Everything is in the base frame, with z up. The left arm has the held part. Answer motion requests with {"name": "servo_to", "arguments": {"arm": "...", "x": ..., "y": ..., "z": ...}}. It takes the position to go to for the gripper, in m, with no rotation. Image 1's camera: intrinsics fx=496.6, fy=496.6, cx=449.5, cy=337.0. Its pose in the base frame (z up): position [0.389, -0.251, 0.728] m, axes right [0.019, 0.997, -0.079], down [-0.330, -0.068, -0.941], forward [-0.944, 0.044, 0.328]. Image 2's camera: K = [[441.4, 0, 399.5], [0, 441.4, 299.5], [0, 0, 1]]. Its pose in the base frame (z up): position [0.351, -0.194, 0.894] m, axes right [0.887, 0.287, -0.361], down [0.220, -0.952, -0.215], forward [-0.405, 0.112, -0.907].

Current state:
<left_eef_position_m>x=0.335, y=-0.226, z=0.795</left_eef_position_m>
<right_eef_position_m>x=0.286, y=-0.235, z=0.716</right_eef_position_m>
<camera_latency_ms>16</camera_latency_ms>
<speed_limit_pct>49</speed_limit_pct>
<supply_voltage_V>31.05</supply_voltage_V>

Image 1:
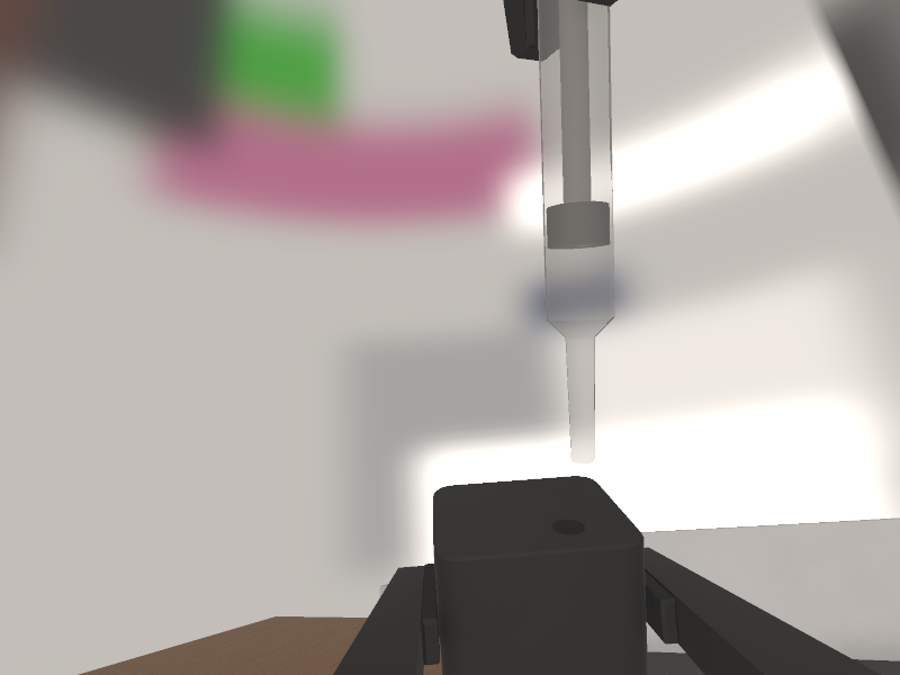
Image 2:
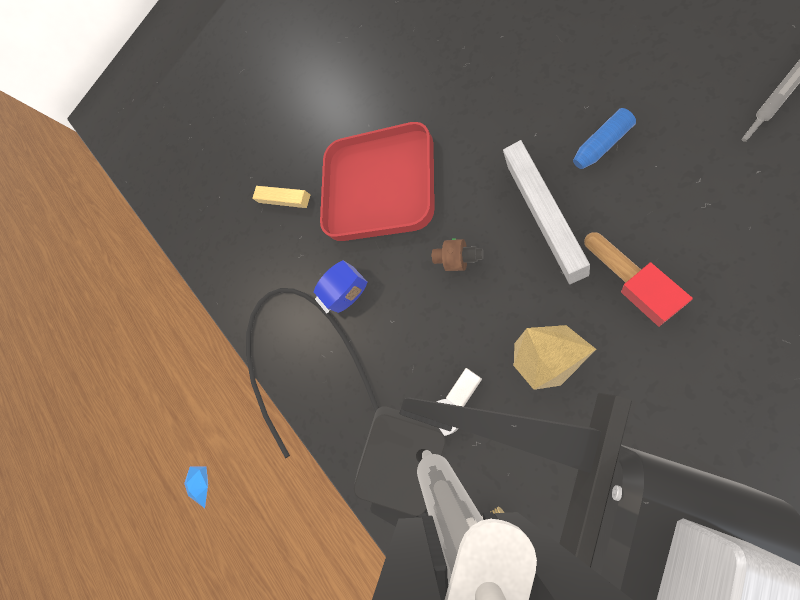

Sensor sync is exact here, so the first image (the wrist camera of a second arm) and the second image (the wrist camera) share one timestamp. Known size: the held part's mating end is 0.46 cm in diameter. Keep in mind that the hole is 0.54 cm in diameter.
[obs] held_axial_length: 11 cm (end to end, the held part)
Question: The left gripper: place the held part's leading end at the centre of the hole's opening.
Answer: {"name": "servo_to", "arguments": {"arm": "left", "x": 0.331, "y": -0.229, "z": 0.785}}
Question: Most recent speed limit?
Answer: 49%
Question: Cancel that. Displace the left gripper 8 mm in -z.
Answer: {"name": "servo_to", "arguments": {"arm": "left", "x": 0.335, "y": -0.226, "z": 0.787}}
